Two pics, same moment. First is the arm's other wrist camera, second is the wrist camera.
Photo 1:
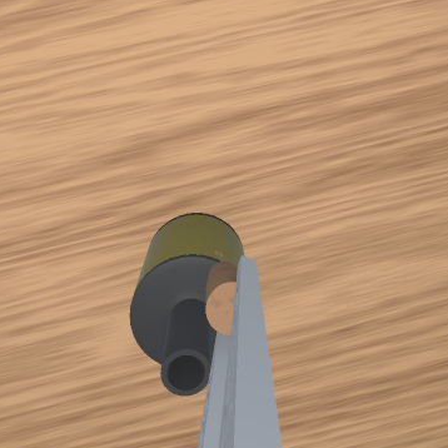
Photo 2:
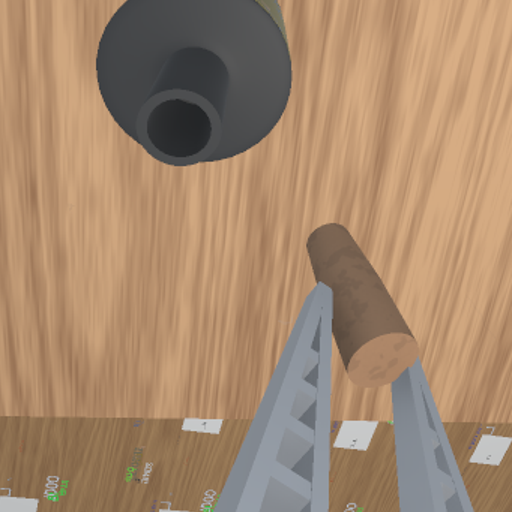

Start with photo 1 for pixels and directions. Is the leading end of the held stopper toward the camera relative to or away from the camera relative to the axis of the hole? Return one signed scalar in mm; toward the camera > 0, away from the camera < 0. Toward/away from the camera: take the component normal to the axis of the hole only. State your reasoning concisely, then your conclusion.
Photo 1: leading end at x=223, y=276, hole at x=185, y=372
Photo 2: leading end at x=328, y=241, hole at x=179, y=128
Let g be the gap along the axis, d the offset away from photo 1's camera, and s the offset to the right in photo 1
s ≈ 12.7 mm
In photo 1 it looks -30.9 mm out along the axis: 0.58 g + 0.81 d - 0.04 s = -30.9
In photo 2 it looks 41.9 mm across the axis (right is positive): -1.0 d - 0.04 s = 41.9
Solving: g = 6.8 mm, d = -42.4 mm
Answer: +42.4
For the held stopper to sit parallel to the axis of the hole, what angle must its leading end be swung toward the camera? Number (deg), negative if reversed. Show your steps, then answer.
Leading end at x=223, y=276
30 mm back along its center line: x=229, y=301
If it were straight, that would be at x=225, y=323
The difference has a component of 20.7 px toward the camera
At about 3.12 px/mm, that's 20.7 / 3.12 = 6.6 mm
Its rear end leans asin(6.6 / 30) = 13° that way, so its leading end points away from the camera
Answer: +13
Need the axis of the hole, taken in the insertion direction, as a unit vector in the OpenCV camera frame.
[-0.08, -0.12, 0.99]
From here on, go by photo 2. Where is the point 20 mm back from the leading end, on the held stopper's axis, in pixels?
x=354, y=298
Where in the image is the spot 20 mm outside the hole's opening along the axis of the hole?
x=167, y=166
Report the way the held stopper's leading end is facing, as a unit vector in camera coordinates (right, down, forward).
[-0.30, -0.48, 0.83]
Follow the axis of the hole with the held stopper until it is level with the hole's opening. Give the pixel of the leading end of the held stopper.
x=325, y=225
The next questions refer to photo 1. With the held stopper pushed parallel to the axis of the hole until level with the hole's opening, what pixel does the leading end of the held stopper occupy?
x=223, y=267
